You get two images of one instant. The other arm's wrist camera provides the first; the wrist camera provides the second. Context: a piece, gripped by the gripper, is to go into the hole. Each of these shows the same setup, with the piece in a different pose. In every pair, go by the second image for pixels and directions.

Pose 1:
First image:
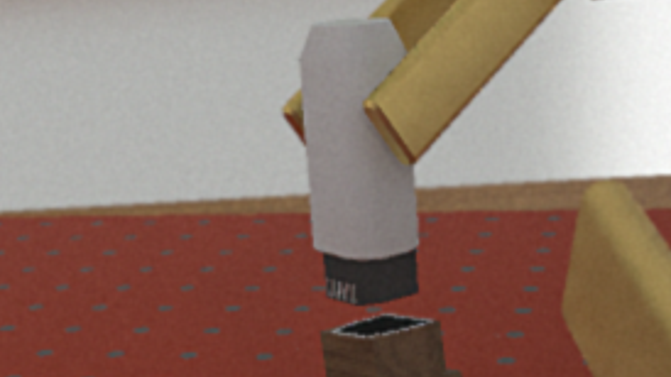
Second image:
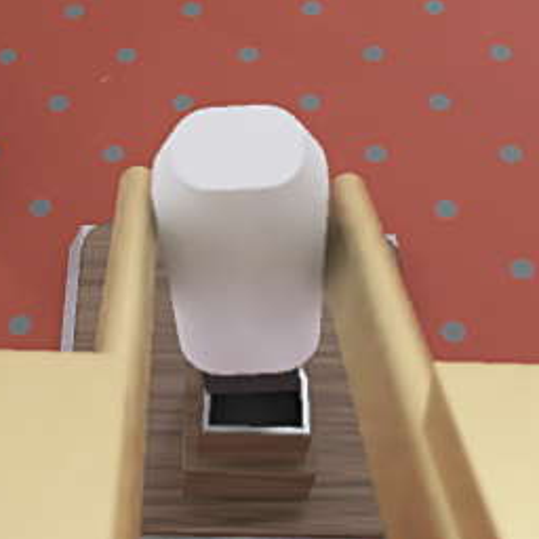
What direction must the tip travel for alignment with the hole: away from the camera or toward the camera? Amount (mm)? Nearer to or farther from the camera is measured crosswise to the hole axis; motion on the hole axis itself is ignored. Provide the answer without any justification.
Toward, 2 mm

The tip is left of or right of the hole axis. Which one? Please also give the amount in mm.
Left, 2 mm

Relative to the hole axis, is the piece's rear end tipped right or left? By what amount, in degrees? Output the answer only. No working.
Left, 6°

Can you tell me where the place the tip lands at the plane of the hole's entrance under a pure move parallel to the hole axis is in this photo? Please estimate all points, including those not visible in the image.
[247, 373]

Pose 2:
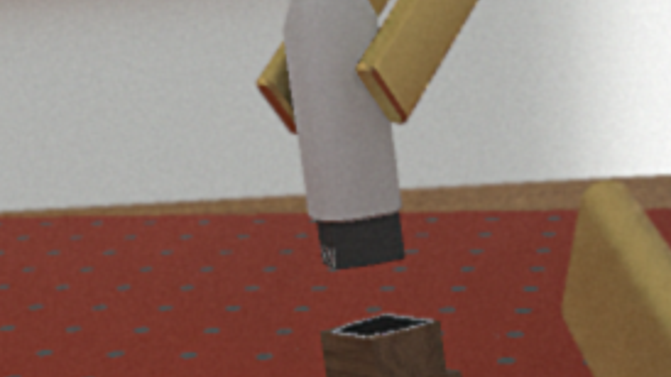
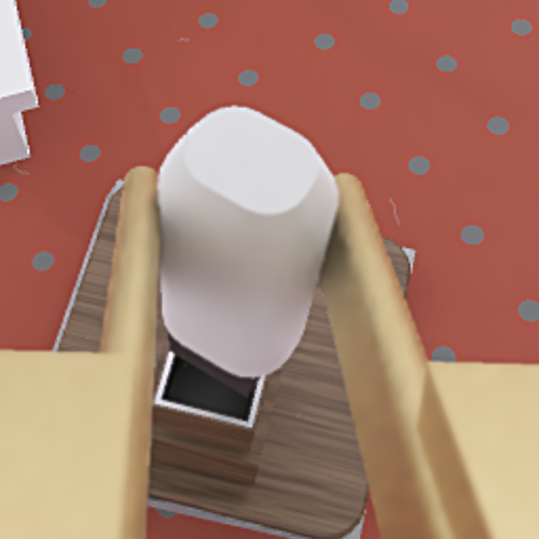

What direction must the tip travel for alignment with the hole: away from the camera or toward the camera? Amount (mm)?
0 mm

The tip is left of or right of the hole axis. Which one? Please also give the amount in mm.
Right, 2 mm

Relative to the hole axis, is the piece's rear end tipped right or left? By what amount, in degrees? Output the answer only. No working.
0°

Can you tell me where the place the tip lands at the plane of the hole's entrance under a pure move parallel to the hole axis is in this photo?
[227, 371]
